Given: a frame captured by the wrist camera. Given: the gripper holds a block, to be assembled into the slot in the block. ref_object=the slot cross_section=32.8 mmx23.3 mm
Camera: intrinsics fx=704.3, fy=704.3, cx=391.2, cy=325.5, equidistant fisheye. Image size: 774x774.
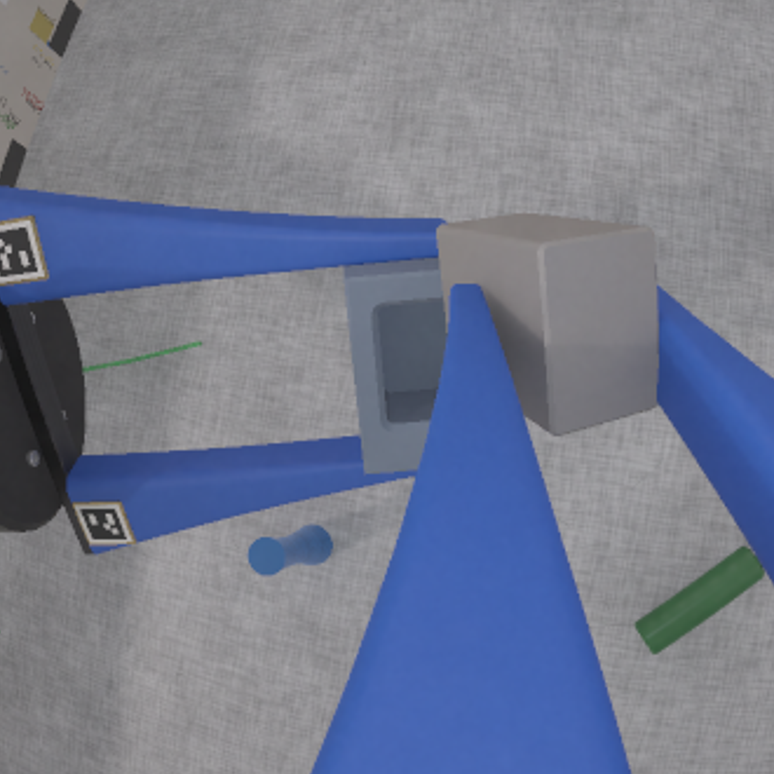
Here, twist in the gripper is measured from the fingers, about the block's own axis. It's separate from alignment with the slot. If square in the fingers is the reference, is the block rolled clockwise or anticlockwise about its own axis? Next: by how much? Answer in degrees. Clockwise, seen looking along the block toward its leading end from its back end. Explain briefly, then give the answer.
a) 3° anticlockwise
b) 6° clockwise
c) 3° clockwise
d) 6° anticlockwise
Across its leading end, its midline runs from (482, 221) to (495, 356)
Square in the fingers, that would run from (489, 220) to (489, 357)
So it's rolled about 6° anticlockwise
Answer: d

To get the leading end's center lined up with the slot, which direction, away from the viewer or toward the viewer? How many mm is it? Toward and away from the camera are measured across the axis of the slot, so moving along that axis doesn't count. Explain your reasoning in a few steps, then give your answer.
Leading end at (489, 289), slot at (430, 367)
Gap along the axis ≈ 8.4 mm
Pushed straight in, it lands at (483, 276)
Its miss has a component of 68.4 px toward the viewer
Scale that way ≈ 3.81 px/mm
Offset = 68.4 / 3.81 = 18.0 mm
Answer: 18.0 mm away

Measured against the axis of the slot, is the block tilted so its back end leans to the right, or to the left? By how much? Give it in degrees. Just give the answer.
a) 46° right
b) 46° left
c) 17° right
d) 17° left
c

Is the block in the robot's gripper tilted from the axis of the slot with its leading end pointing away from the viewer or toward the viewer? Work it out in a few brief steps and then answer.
Leading end at (489, 289)
30 mm back along its center line: (556, 314)
If it were straight, that would be at (519, 349)
The difference has a component of 17.9 px toward the viewer
At about 4.83 px/mm, that's 17.9 / 4.83 = 3.7 mm
Its back end leans asin(3.7 / 30) = 7° that way, so its leading end points away from the viewer
Answer: away

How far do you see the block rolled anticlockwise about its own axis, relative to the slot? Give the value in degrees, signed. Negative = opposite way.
1

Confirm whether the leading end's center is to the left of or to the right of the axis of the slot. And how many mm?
18.8 mm right

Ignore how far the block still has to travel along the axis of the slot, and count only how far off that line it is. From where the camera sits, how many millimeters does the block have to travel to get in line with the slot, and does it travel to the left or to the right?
18.8 mm, to the left
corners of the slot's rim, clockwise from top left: (377, 309), (476, 300), (478, 419), (387, 427)
